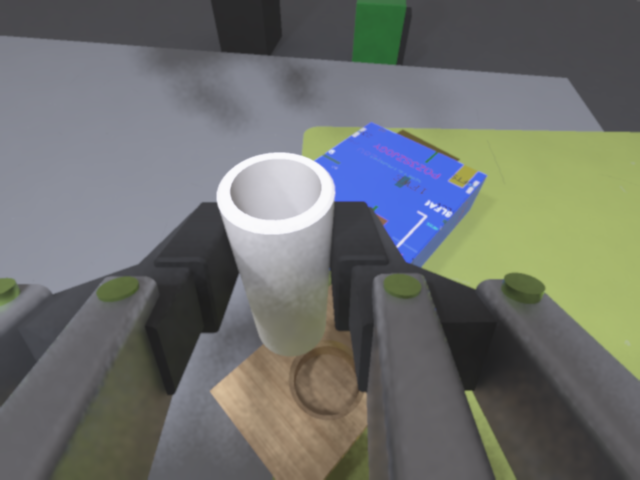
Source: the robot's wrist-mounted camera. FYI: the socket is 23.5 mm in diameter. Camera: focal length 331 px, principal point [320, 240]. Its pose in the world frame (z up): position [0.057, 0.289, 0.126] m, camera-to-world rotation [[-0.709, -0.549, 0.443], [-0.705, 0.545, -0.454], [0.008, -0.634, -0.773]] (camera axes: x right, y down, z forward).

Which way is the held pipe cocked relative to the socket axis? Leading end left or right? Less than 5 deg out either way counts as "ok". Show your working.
Leading end at [291, 322]
50 mm back along its center line: [277, 197]
If it were straight, that would be at [275, 195]
The difference has a component of 2.1 px right
At about 5.78 px/mm, that's 2.1 / 5.78 = 0.4 mm
Its tail end leans asin(0.4 / 50) = 0° that way
Answer: ok
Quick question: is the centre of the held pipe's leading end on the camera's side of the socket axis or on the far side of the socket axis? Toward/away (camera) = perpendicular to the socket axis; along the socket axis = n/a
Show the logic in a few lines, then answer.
Leading end at [291, 322], socket at [327, 377]
Gap along the axis ≈ 29.3 mm
Pushed straight in, it lands at [296, 358]
Its miss has a component of 20.0 px away from the camera
Scale that way ≈ 2.88 px/mm
Offset = 20.0 / 2.88 = 6.9 mm
Answer: Far side
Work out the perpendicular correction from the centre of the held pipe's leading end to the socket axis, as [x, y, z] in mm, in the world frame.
[-12.3, -3.2, 0.0]
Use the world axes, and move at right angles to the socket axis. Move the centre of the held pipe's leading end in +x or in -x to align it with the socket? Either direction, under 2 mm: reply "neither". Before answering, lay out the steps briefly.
Move right ≈ 10.6 mm, along [-0.67, -0.74, 0.00]
Move away from the camera ≈ -6.9 mm, along [0.74, -0.67, 0.00]
x: 10.6 × -0.67 + -6.9 × 0.74 = -12.2 mm
Answer: -x
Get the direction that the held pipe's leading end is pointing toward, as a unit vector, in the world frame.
[0.01, 0.00, -1.00]
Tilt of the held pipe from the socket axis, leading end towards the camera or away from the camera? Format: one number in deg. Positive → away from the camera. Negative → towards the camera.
0
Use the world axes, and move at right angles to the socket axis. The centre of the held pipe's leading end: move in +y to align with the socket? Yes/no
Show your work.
Move right ≈ 10.6 mm, along [-0.67, -0.74, 0.00]
Move away from the camera ≈ -6.9 mm, along [0.74, -0.67, 0.00]
y: 10.6 × -0.74 + -6.9 × -0.67 = -3.2 mm
Answer: No
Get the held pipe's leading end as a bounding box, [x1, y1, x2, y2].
[257, 293, 325, 356]
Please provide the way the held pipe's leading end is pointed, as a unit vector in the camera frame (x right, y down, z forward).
[-0.02, 0.63, 0.78]
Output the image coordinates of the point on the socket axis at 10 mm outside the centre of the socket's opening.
[328, 367]
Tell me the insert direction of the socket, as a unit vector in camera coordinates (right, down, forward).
[-0.01, 0.63, 0.77]
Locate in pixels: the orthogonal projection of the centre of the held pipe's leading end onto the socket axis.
[329, 344]
